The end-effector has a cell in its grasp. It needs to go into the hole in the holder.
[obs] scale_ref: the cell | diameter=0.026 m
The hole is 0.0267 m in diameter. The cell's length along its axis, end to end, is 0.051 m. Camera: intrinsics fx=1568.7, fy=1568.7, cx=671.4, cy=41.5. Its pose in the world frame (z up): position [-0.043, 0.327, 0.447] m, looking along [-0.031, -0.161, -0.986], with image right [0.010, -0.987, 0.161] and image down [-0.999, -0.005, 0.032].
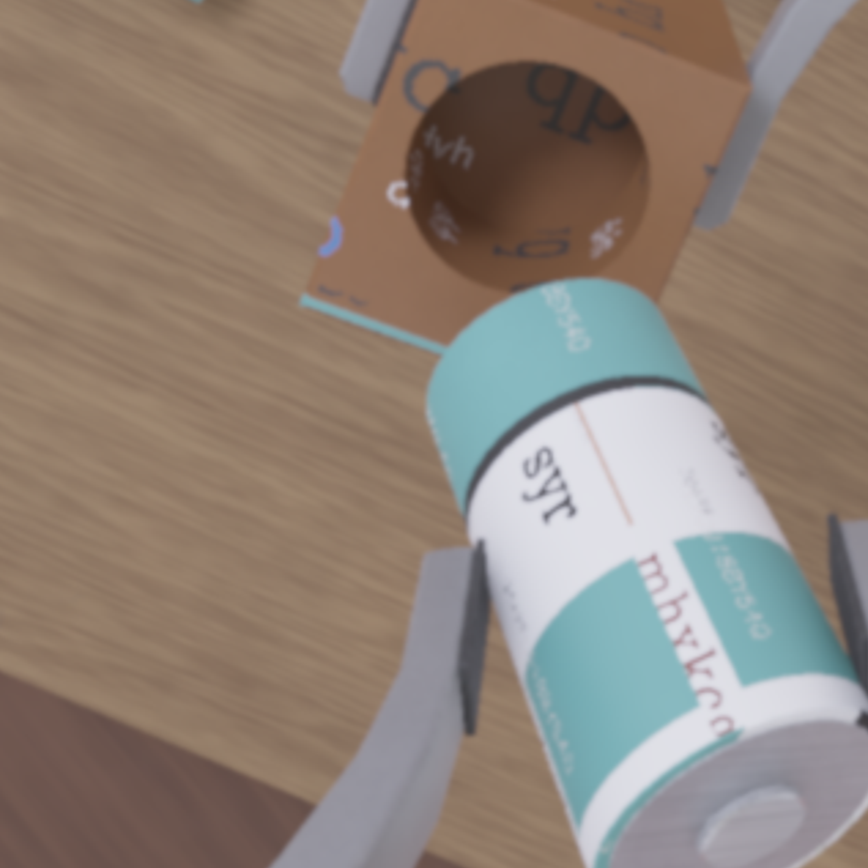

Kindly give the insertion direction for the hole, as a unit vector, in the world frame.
[0.21, -0.12, -0.97]
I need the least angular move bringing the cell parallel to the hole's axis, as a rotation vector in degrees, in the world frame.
[-20, 20, -7]
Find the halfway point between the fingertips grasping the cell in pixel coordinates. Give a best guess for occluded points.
(659, 557)
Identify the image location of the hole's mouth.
(527, 179)
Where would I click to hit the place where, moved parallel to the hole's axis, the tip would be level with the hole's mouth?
(553, 322)
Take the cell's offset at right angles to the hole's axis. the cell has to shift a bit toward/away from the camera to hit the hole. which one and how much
toward, 16.3 mm
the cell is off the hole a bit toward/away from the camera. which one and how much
away, 16.3 mm
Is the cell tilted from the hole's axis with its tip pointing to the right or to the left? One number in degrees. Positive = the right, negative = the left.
-22
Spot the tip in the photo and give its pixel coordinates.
(549, 373)
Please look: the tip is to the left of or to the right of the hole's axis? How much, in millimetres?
right, 4.5 mm
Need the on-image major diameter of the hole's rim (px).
246 px
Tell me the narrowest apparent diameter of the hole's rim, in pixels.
232 px
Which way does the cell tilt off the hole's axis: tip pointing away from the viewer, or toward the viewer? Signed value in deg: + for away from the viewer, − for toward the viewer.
-19
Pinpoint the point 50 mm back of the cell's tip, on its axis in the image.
(748, 818)
